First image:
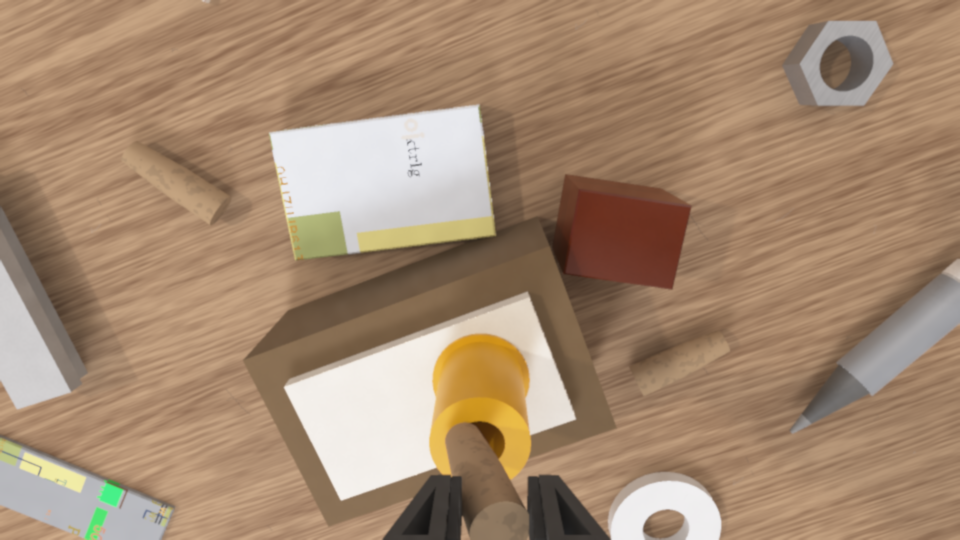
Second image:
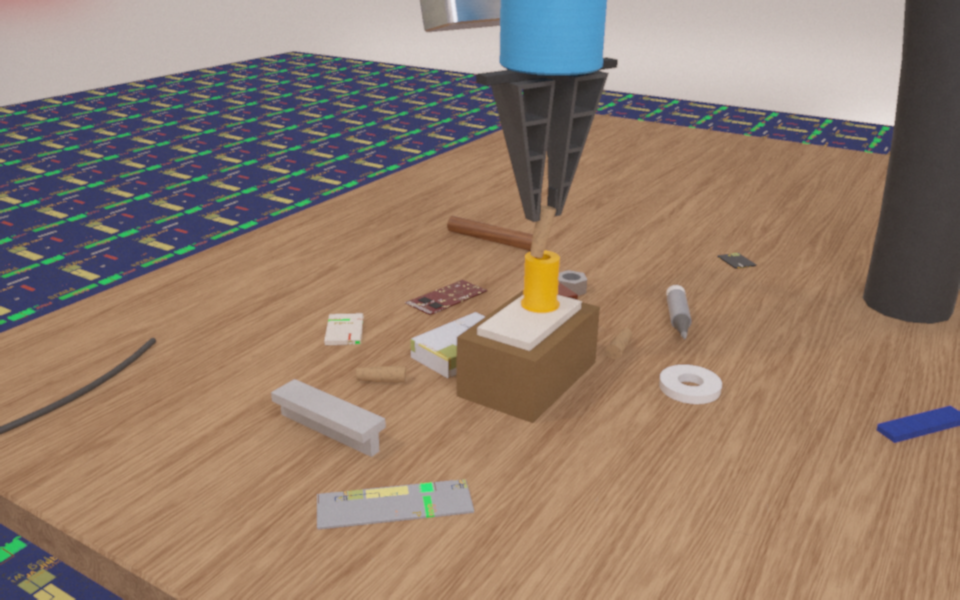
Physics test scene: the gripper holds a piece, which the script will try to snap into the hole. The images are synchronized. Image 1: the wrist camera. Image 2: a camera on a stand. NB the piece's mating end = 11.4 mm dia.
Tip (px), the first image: (462, 439)
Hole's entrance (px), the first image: (479, 444)
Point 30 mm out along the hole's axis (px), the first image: (478, 521)
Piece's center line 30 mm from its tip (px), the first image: (494, 514)
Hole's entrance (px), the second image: (542, 256)
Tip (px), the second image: (536, 255)
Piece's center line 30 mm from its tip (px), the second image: (545, 214)
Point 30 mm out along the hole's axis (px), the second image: (544, 216)
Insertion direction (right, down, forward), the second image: [-0.01, 0.90, 0.43]
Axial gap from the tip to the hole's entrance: 1.2 mm
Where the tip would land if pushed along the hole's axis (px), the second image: (536, 257)
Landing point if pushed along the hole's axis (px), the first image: (462, 436)
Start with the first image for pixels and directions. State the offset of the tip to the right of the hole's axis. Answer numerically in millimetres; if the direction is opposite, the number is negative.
-4.1
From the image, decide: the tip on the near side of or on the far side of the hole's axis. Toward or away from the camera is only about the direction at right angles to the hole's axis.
Near side
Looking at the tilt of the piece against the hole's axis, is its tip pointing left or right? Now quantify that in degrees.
Left, 14°
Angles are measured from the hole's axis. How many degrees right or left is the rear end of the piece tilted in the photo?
14° right.
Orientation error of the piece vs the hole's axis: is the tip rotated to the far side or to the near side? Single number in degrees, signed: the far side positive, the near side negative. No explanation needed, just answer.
1
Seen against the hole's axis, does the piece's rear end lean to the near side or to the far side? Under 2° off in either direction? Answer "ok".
ok
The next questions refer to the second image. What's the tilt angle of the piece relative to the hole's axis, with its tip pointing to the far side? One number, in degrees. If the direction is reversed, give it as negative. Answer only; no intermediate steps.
-9
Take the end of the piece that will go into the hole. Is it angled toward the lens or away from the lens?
Toward the lens
